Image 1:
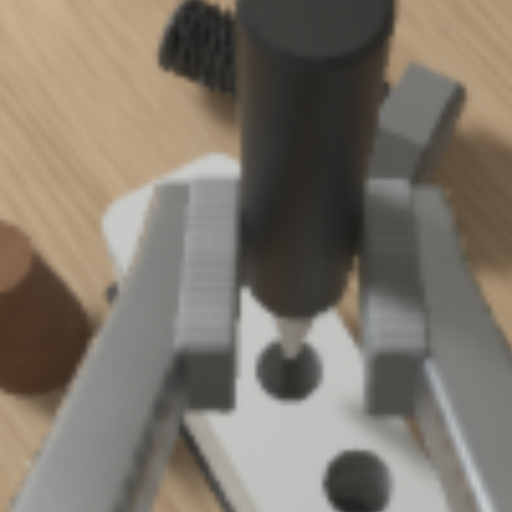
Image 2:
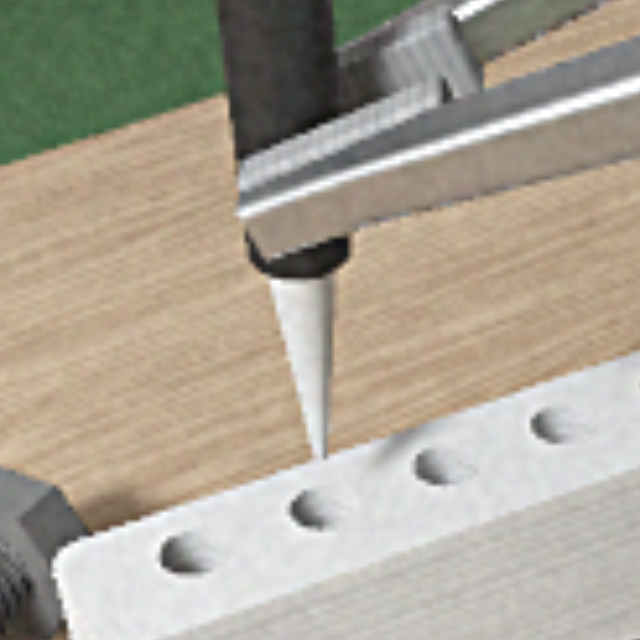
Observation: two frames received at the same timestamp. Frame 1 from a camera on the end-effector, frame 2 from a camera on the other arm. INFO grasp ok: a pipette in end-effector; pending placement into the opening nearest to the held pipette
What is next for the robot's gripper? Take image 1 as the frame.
It's lined up and straight, so slide it straight in.
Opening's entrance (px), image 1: (289, 369)
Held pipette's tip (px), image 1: (291, 352)
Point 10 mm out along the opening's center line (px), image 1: (290, 351)
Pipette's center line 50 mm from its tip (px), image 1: (299, 236)
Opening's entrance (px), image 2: (324, 507)
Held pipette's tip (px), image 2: (321, 456)
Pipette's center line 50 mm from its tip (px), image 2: (292, 180)
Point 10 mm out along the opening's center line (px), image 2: (319, 460)
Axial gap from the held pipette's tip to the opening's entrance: 10.8 mm
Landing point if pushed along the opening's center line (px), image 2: (326, 507)
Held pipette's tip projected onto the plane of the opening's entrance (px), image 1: (289, 371)
